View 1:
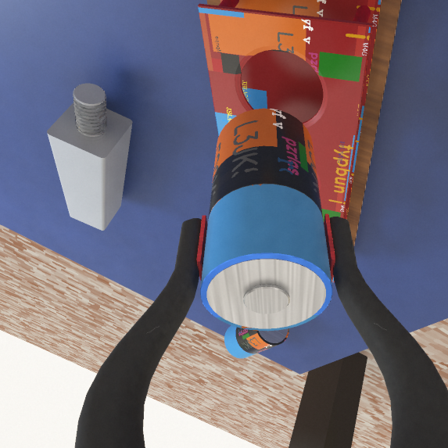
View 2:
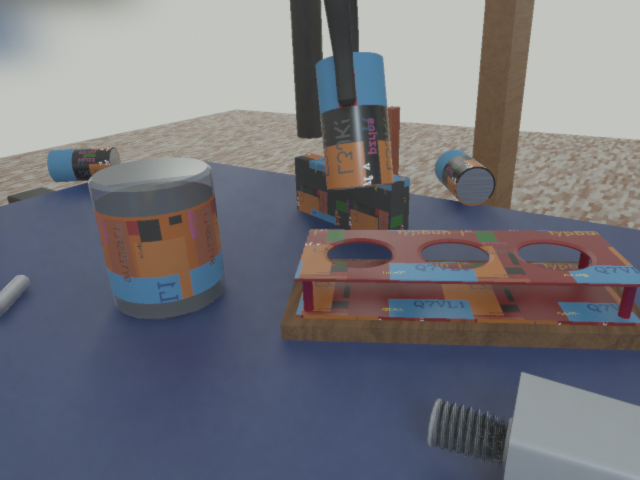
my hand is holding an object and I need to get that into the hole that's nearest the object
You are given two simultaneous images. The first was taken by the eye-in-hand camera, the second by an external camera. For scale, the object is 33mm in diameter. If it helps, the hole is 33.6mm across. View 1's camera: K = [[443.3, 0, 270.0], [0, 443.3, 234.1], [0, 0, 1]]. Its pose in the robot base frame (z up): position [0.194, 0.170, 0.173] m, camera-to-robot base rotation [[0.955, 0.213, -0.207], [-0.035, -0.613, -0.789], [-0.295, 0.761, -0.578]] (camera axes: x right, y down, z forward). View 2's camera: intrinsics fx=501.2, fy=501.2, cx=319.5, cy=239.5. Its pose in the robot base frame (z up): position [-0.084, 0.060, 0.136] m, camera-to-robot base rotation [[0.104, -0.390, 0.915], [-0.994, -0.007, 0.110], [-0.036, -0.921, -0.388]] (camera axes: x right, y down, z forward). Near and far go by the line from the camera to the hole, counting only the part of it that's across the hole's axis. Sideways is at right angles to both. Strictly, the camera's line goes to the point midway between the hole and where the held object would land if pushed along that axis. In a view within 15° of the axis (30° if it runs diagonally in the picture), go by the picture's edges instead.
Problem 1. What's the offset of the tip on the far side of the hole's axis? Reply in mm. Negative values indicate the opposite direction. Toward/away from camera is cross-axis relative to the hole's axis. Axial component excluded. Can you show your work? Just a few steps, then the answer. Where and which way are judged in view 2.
View 2: tip at (360, 187), hole at (359, 252)
View 1: tip at (264, 150), hole at (280, 92)
Let g be the gap along the axis, d the offset away from view 2's camera, and s the offset to the right in view 2
s ≈ 0.5 mm
In view 2 it looks 32.0 mm out along the axis: 0.91 g + 0.41 d = 32.0
In view 1 it looks 4.1 mm across the axis (right is positive): 0.91 d + 0.42 s = 4.1
Solving: g = 33.2 mm, d = 4.3 mm
So: 4.3

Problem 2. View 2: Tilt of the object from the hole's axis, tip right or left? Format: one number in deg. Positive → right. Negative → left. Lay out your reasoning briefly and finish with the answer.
Tip at (360, 187)
30 mm back along its center line: (354, 126)
If it were straight, that would be at (359, 126)
The difference has a component of 5.1 px left
At about 2.08 px/mm, that's 5.1 / 2.08 = 2.5 mm
Its rear end leans asin(2.5 / 30) = 5° that way, so its tip points right
So: 5

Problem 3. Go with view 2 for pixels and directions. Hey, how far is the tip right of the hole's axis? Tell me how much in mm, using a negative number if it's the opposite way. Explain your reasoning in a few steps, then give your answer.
Tip at (360, 187), hole at (359, 252)
Gap along the axis ≈ 33.3 mm
Pushed straight in, it lands at (360, 248)
Its miss has a component of 1.1 px right
Scale that way ≈ 1.94 px/mm
Offset = 1.1 / 1.94 = 0.6 mm
So: 0.6

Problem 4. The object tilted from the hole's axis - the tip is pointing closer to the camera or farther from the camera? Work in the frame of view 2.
closer
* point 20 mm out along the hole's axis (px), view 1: (264, 123)
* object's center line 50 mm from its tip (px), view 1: (266, 263)
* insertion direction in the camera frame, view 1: [0.29, -0.76, 0.58]
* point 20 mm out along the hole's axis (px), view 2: (359, 215)
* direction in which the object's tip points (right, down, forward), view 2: [0.09, 0.99, 0.07]
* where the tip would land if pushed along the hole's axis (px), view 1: (290, 94)
